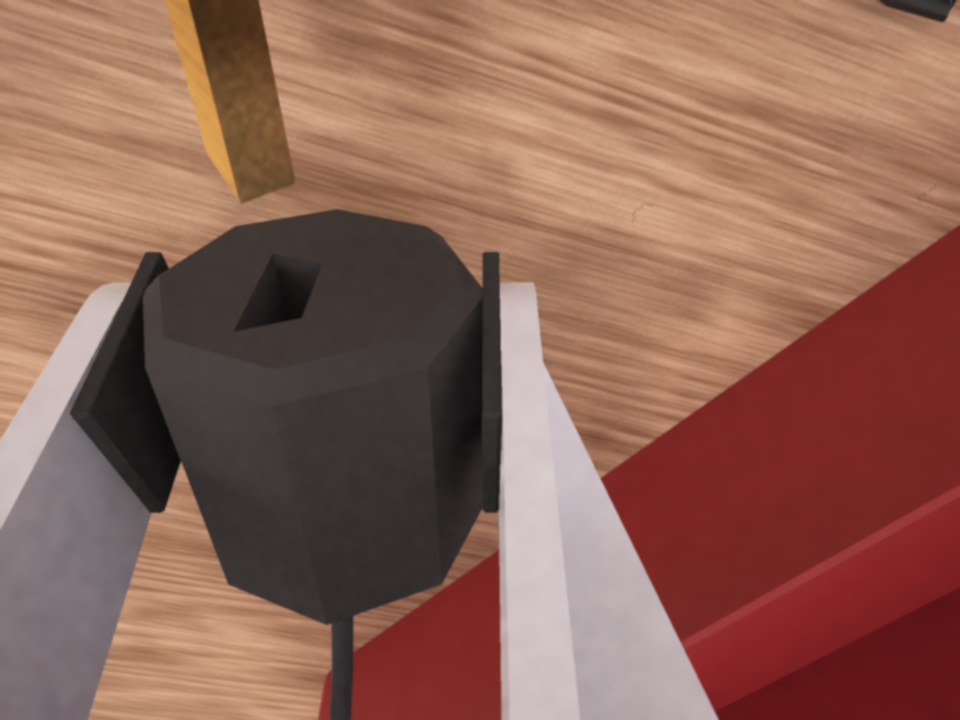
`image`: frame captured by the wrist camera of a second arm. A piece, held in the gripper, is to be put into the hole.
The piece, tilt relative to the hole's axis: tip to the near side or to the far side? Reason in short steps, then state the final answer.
If it were straight, the piece would be seen about 69° from end-on
It's seen about 71° from end-on
Its rear end leans 71 - 69 = 2° to the far side, so its tip points to the near side
Answer: near side
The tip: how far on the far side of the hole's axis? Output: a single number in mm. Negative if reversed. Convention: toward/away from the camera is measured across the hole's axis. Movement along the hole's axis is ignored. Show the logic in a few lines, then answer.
Tip at [251, 172], hole at [283, 289]
Gap along the axis ≈ 13.6 mm
Pushed straight in, it lands at [278, 298]
Its miss has a component of 8.5 px to the near side
Scale that way ≈ 4.92 px/mm
Offset = 8.5 / 4.92 = 1.7 mm
Answer: -1.7
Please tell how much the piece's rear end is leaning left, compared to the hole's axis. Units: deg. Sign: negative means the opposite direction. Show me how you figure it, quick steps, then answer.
Tip at [251, 172]
10 mm back along its center line: [223, 55]
If it were straight, that would be at [226, 56]
The difference has a component of 2.7 px left
At about 12.69 px/mm, that's 2.7 / 12.69 = 0.2 mm
Its rear end leans asin(0.2 / 10) = 1° that way, so its tip points right
Answer: 1
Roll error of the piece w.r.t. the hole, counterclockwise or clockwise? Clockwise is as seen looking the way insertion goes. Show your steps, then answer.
Across its tip, its midline runs from [223, 178] to [278, 167]
Matched to the hole, that would run from [224, 173] to [279, 171]
So it's rolled about 29° counterclockwise
Answer: counterclockwise
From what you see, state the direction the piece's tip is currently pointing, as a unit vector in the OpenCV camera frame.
[0.03, 0.81, 0.58]
